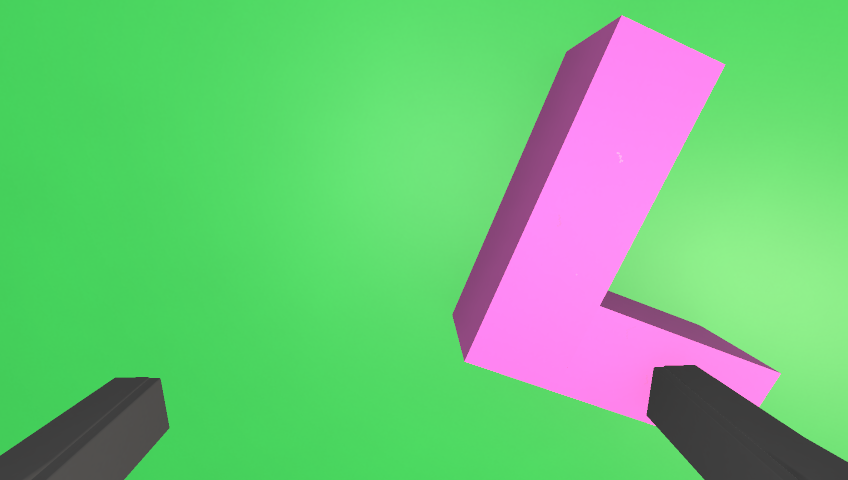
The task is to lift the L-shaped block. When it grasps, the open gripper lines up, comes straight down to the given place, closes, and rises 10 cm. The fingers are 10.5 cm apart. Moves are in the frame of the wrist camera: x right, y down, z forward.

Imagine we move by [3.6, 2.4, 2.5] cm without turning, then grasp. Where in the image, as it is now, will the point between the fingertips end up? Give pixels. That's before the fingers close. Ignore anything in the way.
[541, 442]

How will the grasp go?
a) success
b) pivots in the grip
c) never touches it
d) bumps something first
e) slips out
c

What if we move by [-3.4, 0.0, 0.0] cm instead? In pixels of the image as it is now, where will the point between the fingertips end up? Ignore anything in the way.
[258, 396]
